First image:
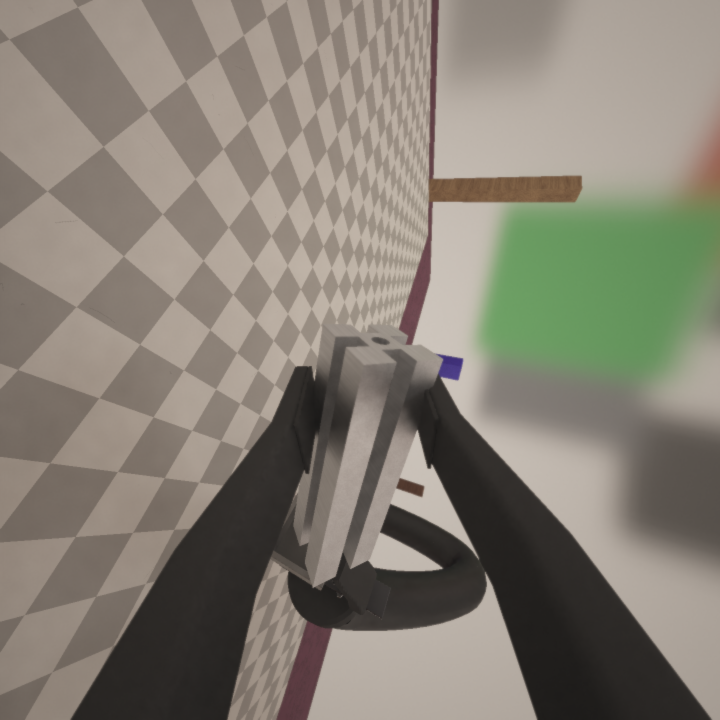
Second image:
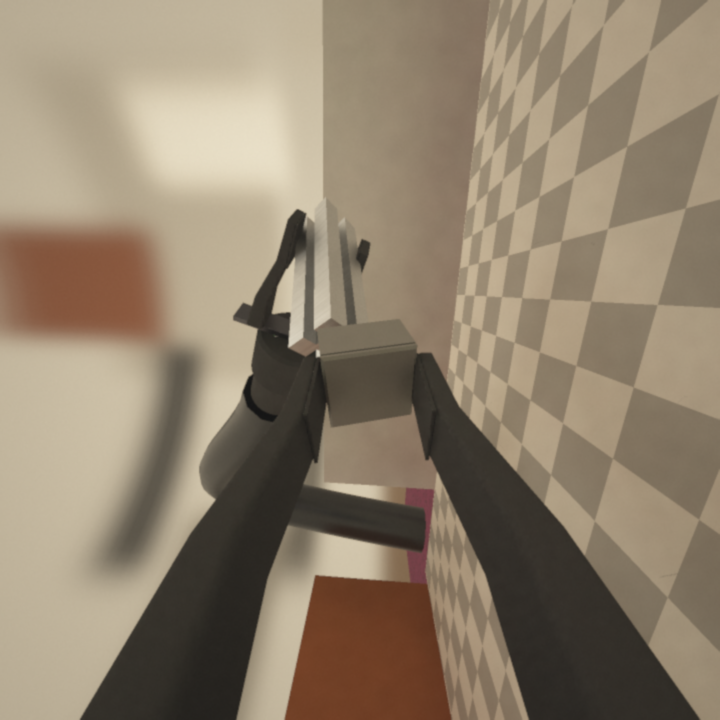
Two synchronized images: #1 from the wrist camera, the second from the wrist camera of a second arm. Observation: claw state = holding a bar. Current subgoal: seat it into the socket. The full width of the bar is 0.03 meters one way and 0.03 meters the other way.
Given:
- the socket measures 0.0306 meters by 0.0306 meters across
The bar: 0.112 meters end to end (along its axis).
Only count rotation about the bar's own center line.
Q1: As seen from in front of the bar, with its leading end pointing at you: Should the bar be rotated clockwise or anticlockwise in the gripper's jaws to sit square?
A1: anticlockwise

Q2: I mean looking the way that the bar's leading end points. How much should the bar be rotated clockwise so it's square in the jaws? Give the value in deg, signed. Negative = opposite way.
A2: 28

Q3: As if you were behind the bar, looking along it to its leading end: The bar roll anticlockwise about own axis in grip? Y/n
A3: yes
